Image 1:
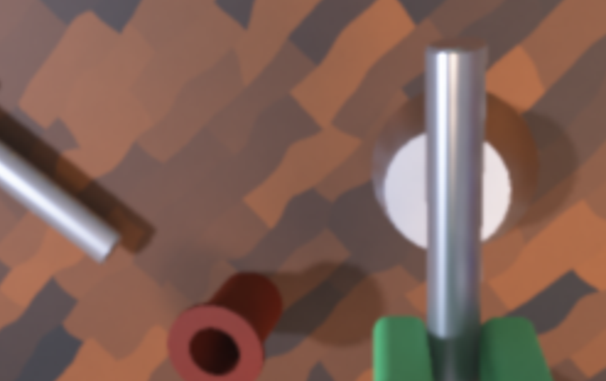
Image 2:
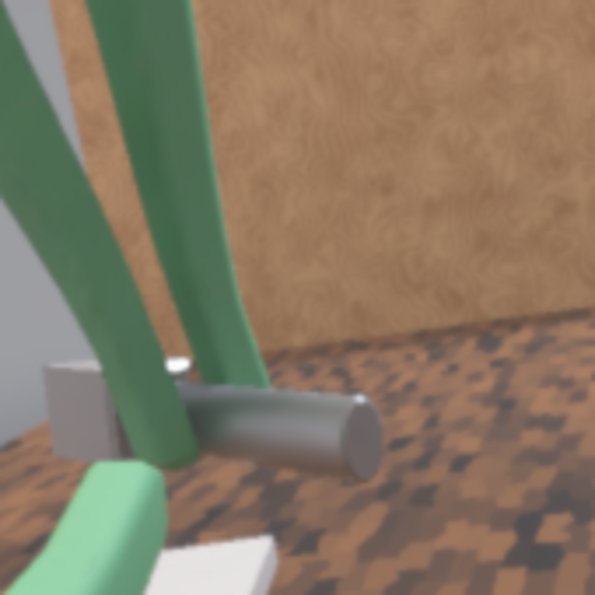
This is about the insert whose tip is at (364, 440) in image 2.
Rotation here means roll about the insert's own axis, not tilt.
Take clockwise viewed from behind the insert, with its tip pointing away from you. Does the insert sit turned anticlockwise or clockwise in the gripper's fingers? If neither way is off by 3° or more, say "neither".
anticlockwise
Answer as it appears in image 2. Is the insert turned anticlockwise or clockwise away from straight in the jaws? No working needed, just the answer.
clockwise
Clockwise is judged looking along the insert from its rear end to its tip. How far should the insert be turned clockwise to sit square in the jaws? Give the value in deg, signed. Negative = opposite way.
+17
